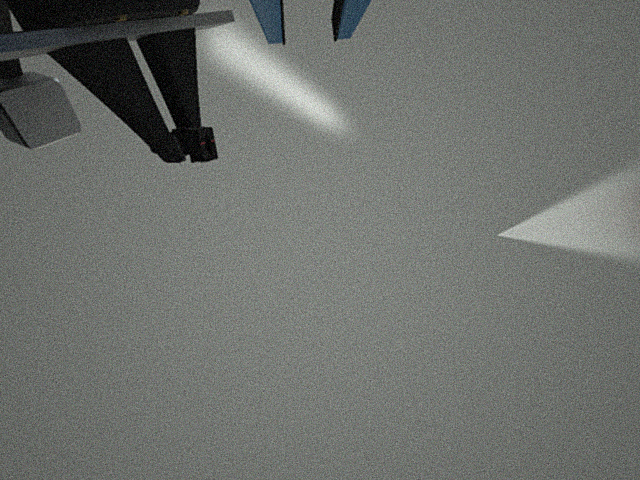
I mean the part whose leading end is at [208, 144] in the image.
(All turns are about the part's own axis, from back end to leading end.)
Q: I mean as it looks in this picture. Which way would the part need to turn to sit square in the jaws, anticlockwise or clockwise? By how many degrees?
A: 11 degrees anticlockwise

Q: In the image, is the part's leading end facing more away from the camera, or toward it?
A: Toward

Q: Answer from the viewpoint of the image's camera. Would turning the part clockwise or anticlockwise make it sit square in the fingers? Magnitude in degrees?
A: 11 degrees anticlockwise
